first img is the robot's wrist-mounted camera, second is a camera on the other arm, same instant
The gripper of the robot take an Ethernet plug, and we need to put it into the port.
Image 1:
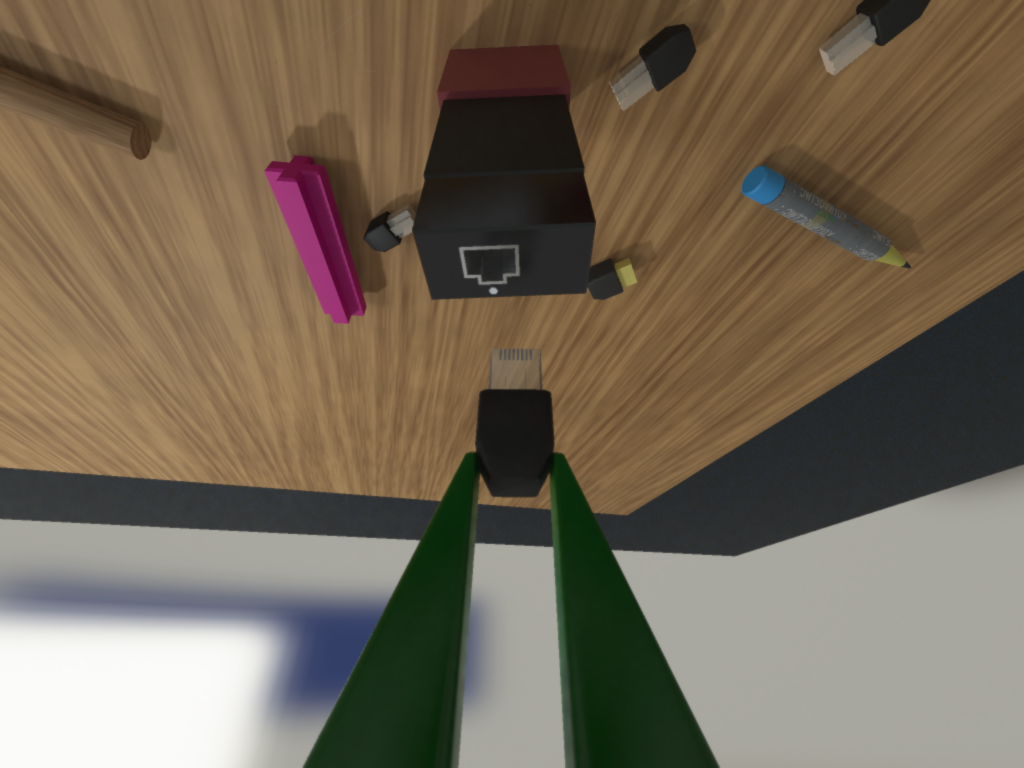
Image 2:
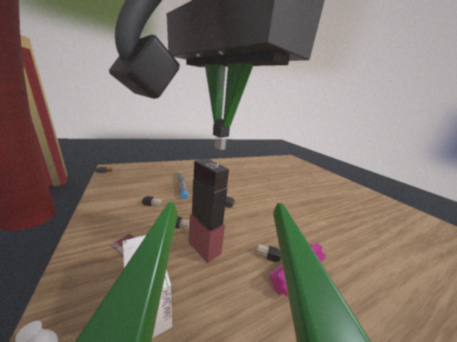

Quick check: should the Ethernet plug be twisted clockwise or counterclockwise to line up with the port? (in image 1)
counterclockwise
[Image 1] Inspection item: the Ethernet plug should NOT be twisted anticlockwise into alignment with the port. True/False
False
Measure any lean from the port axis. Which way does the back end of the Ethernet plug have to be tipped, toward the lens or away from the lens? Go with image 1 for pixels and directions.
Away from the lens
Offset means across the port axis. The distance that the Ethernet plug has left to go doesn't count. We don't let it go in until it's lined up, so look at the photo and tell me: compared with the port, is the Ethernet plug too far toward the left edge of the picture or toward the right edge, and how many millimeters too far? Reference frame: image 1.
Toward the right edge, 6 mm
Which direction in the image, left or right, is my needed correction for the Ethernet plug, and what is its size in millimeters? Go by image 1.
Left, 6 mm
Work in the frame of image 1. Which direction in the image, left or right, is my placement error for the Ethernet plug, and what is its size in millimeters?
Right, 6 mm
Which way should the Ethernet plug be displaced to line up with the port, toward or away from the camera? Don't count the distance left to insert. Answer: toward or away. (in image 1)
toward
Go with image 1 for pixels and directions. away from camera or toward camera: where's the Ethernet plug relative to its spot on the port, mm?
away from camera, 14 mm
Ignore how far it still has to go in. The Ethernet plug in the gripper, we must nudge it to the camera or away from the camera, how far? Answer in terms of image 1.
To the camera, 14 mm.
